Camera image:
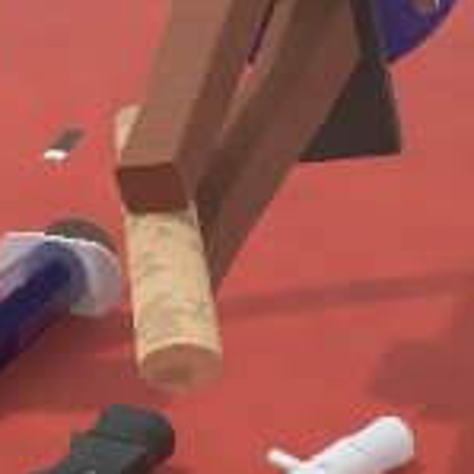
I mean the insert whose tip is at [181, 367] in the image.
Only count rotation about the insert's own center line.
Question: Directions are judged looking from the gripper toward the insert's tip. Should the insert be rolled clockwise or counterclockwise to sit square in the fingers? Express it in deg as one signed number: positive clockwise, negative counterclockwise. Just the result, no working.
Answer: 17
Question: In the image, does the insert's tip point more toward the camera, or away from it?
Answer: Toward
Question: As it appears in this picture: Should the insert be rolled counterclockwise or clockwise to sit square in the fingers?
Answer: Counterclockwise
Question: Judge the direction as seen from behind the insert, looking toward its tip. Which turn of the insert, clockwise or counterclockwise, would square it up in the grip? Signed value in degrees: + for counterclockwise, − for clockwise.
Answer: -17
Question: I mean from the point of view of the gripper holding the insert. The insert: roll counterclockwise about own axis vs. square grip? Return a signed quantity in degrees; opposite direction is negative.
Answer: 17
